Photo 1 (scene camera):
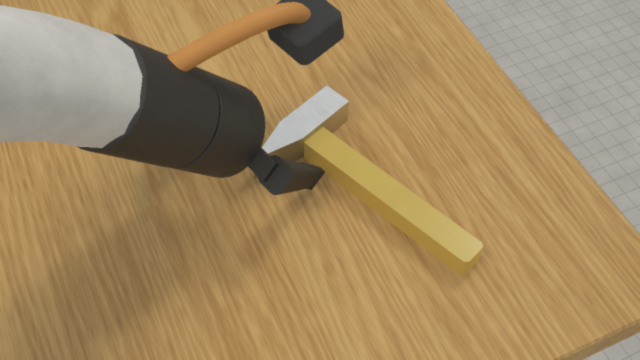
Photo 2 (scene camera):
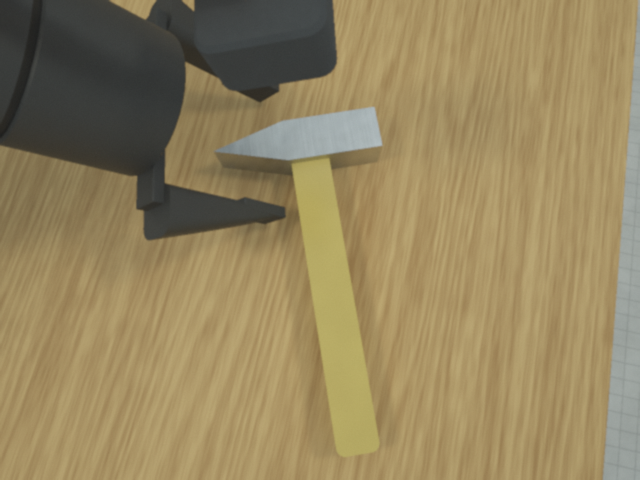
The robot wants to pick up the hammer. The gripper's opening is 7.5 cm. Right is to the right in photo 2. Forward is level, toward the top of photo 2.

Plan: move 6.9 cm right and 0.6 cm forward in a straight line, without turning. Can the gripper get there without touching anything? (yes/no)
no
